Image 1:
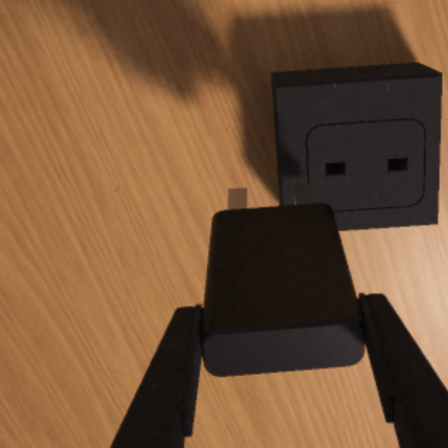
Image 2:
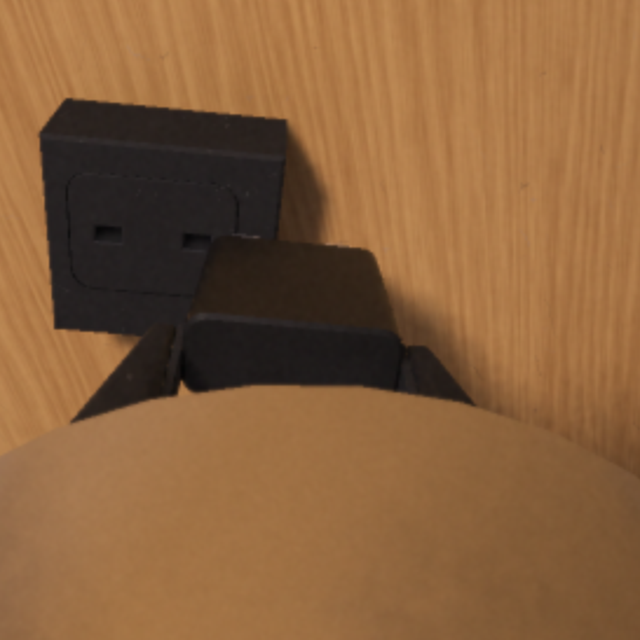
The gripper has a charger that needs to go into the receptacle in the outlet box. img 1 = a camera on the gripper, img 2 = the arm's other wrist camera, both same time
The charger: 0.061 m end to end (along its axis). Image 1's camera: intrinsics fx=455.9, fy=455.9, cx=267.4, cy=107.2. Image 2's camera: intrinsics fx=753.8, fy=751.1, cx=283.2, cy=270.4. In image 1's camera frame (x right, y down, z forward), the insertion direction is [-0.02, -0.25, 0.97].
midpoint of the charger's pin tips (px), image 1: (270,189)
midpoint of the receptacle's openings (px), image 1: (366,166)
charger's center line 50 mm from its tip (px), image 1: (280,310)
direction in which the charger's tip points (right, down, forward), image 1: [-0.05, -0.43, 0.90]
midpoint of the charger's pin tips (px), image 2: (291,246)
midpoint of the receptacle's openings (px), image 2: (152,239)
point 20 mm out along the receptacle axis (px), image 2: (138,282)
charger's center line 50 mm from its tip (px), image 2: (291,336)
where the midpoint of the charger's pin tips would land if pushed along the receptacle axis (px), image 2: (291,237)
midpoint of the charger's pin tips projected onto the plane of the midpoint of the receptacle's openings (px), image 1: (269,184)
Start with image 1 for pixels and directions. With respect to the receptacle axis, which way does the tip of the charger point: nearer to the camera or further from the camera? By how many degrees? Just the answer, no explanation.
nearer, 11 degrees
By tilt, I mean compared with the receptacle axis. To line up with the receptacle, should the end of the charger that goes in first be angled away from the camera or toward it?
away
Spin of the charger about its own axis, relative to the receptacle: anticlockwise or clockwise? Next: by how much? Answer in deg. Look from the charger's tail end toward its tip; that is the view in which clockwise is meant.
0 degrees
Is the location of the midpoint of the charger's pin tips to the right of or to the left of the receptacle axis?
left
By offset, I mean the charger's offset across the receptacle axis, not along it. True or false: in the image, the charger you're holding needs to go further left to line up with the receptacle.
False
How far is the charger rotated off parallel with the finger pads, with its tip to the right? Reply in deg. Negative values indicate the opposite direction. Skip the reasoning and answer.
-1
